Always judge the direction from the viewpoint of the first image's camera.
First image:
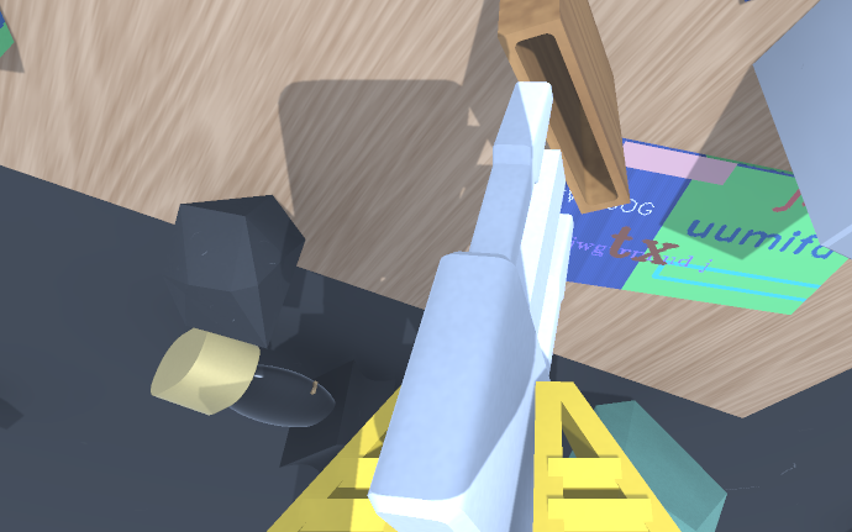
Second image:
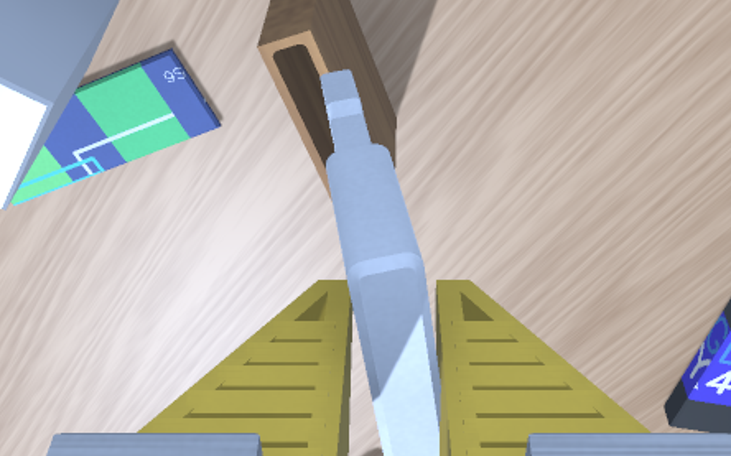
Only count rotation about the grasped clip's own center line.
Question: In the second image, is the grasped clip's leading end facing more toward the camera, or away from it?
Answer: away
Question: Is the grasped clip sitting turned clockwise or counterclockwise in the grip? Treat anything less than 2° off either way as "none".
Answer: counterclockwise
